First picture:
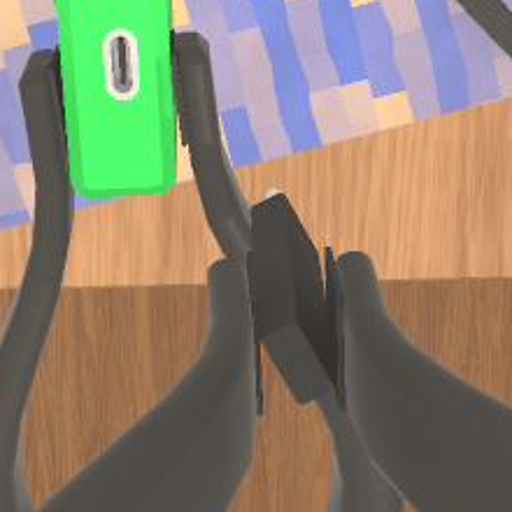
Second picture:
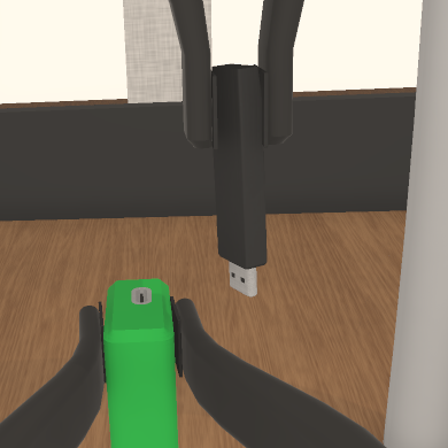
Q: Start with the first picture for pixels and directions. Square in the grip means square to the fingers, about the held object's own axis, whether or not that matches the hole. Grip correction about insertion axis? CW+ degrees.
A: +26°
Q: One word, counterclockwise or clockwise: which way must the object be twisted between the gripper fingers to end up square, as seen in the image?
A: clockwise
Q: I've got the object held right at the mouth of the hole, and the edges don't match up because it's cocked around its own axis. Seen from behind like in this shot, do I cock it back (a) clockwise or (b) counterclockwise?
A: a
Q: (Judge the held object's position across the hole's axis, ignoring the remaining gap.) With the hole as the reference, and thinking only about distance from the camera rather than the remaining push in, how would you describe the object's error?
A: Further from the camera than the target
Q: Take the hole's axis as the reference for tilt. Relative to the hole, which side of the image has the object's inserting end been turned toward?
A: Right
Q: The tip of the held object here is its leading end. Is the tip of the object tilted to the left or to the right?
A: The tip is tilted to the right.
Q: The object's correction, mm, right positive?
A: -22.3 mm
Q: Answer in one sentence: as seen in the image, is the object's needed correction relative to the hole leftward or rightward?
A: Its needed correction is leftward.
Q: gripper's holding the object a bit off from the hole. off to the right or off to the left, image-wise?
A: to the right
